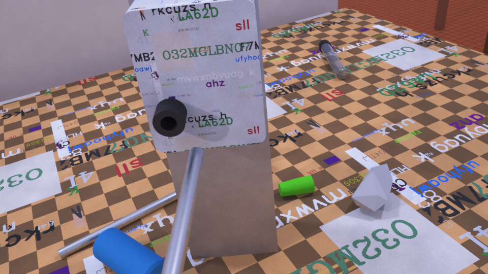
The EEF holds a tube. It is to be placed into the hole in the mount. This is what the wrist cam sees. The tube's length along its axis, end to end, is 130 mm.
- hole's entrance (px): (168, 123)
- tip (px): (196, 152)
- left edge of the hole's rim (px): (160, 122)
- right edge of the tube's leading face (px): (204, 154)
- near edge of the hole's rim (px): (169, 116)
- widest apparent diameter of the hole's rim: 17 px
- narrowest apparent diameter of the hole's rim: 14 px
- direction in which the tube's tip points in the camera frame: [0.03, -0.55, 0.83]
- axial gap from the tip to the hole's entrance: 0.4 mm
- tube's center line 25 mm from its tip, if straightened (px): (193, 182)
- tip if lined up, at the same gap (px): (168, 124)
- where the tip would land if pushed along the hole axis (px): (197, 152)

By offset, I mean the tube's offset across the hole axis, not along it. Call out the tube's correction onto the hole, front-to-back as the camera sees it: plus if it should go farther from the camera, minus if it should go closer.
-14.9 mm

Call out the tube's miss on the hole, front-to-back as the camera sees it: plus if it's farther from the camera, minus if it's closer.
+14.9 mm

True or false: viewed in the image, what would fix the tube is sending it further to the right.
False

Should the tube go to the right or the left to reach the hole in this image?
The left
